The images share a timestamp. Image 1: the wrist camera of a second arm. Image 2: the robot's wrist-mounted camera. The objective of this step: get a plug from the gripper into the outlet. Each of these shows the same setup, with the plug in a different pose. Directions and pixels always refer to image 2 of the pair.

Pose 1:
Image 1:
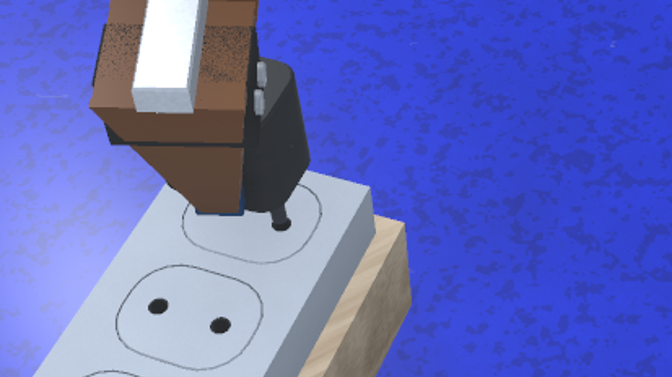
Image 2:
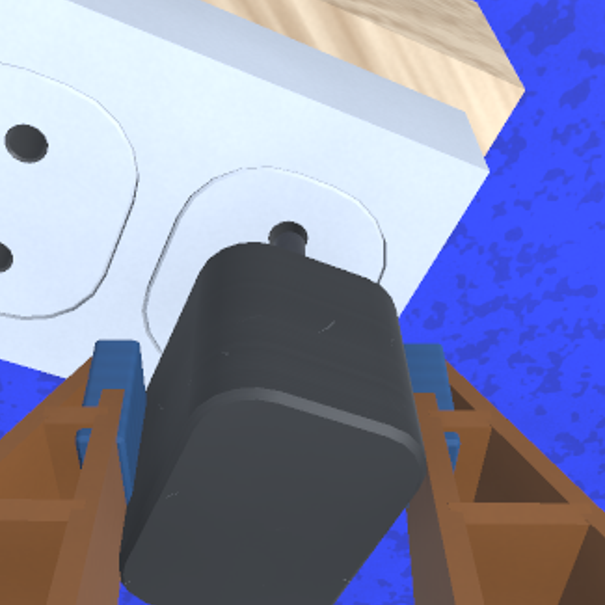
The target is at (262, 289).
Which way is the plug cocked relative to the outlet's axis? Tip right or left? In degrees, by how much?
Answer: 0.1 deg left
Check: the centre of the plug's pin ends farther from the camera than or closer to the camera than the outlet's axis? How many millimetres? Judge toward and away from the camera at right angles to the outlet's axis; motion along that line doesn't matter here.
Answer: 0.2 mm closer
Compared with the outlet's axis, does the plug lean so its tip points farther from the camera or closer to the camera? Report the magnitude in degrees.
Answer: 0.0 deg
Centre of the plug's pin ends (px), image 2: (262, 294)

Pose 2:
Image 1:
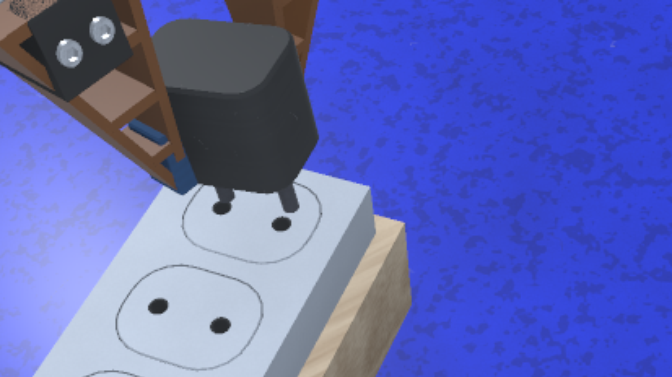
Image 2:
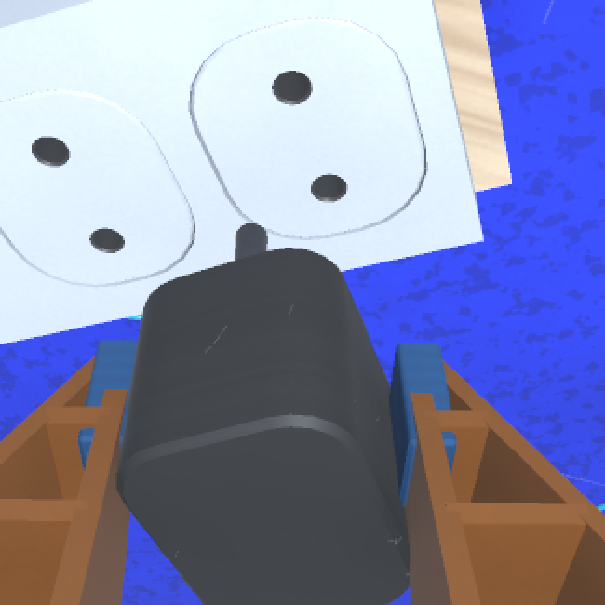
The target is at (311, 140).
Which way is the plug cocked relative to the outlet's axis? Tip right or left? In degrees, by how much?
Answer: 0.7 deg left
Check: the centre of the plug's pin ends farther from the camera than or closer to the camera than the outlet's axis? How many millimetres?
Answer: 12.5 mm farther
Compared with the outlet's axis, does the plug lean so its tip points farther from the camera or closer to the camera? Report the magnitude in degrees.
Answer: 6.6 deg farther
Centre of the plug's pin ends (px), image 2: (275, 283)

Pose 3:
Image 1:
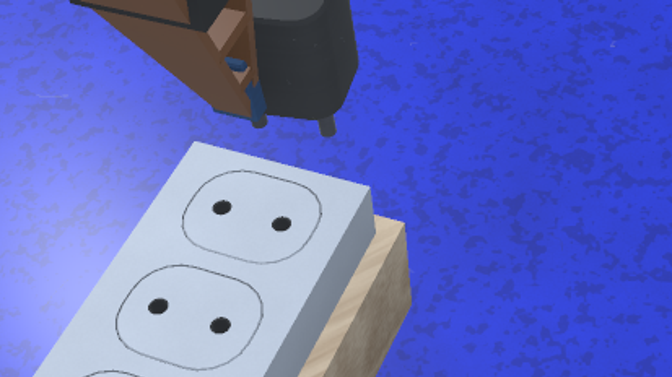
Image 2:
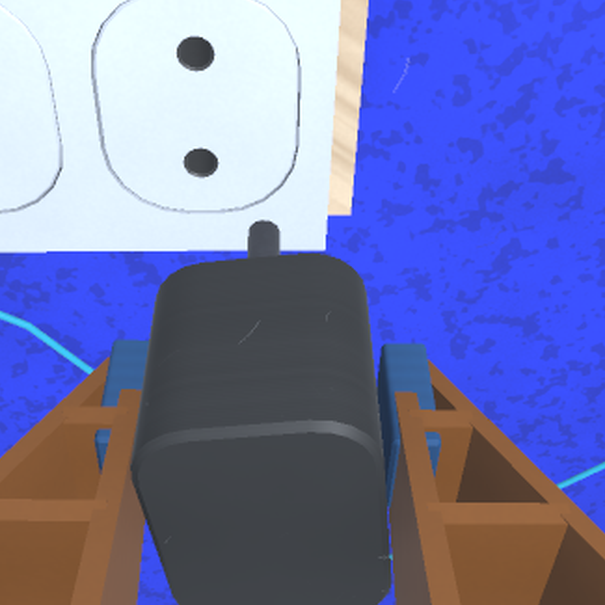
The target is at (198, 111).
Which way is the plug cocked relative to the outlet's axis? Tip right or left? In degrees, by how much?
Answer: 1.9 deg right
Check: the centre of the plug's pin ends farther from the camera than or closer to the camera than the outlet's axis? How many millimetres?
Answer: 12.6 mm farther
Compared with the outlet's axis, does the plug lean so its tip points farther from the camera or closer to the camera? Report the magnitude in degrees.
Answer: 1.0 deg farther
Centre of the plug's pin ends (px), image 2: (272, 283)

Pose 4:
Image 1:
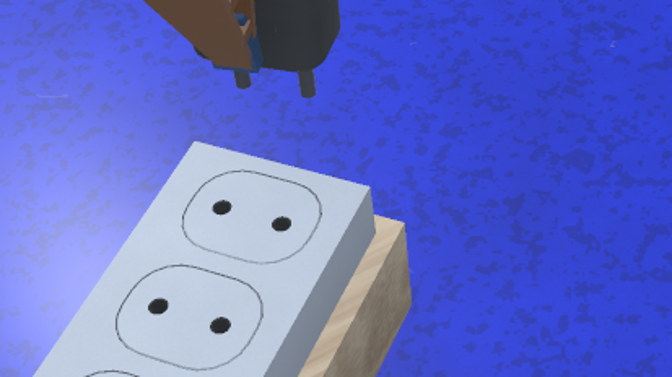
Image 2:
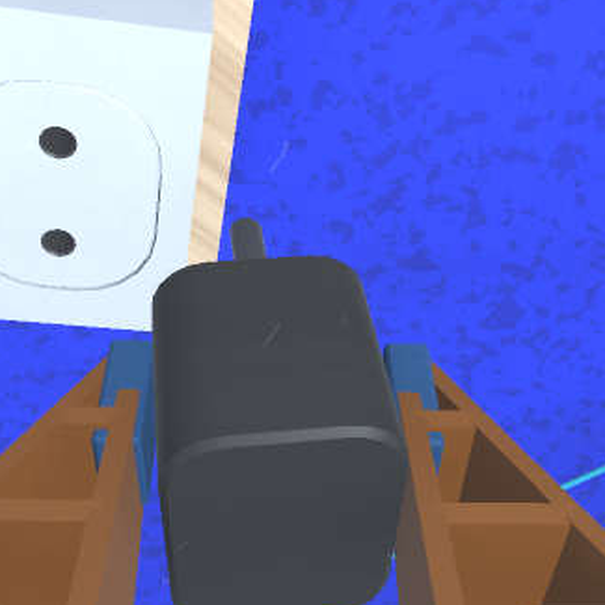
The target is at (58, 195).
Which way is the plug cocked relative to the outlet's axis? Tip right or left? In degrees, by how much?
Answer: 4.4 deg left
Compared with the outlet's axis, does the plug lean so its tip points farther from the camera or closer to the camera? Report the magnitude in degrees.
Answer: 0.4 deg closer
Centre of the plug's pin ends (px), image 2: (246, 280)

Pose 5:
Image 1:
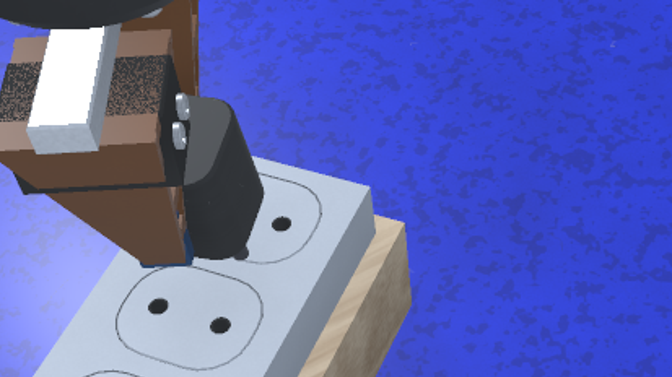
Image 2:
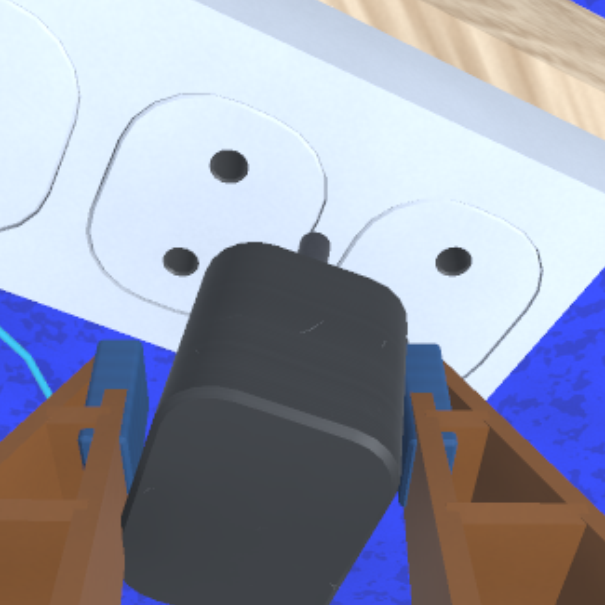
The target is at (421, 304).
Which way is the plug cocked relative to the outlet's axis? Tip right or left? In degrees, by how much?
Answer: 5.2 deg right
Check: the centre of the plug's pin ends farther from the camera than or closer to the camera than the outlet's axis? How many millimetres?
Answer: 10.9 mm closer
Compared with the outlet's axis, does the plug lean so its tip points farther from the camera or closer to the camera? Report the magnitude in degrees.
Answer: 4.0 deg farther
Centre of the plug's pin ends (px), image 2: (294, 294)
